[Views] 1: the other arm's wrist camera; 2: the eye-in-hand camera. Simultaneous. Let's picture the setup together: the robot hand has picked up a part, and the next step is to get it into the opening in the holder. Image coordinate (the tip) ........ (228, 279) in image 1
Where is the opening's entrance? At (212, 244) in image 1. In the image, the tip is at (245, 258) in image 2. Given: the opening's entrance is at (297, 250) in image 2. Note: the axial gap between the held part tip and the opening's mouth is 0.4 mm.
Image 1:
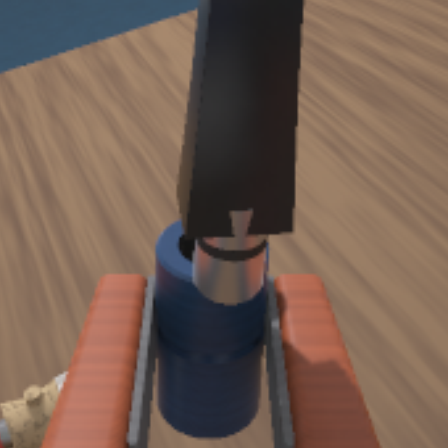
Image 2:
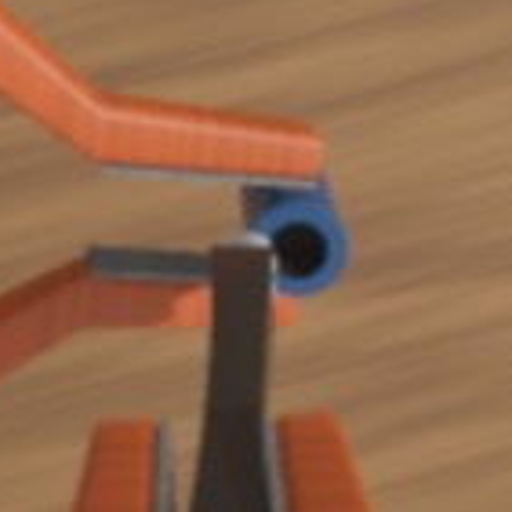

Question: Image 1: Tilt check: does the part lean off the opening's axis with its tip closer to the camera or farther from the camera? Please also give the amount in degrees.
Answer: 3 degrees farther
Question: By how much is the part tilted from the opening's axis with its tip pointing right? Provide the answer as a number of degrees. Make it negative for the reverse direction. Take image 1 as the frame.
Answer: -2
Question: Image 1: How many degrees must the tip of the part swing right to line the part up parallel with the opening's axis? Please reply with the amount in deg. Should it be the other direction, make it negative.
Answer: 2
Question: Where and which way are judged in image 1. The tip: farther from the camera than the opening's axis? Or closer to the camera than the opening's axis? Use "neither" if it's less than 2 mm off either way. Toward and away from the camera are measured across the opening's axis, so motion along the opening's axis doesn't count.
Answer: Closer
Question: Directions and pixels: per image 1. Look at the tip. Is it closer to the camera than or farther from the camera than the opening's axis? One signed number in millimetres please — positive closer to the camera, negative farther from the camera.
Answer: 6.2
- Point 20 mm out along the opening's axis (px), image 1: (217, 82)
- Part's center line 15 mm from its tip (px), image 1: (237, 161)
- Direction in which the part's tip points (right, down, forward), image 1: [-0.05, 0.87, 0.48]
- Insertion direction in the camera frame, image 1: [-0.02, 0.90, 0.43]
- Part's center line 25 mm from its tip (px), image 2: (240, 351)
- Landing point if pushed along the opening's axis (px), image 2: (245, 257)
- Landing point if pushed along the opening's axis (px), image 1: (227, 282)
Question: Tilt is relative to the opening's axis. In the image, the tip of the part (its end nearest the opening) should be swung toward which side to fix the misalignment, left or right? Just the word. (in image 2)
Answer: left
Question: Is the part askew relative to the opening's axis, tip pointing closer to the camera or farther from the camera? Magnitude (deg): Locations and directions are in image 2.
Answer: 1 degree closer
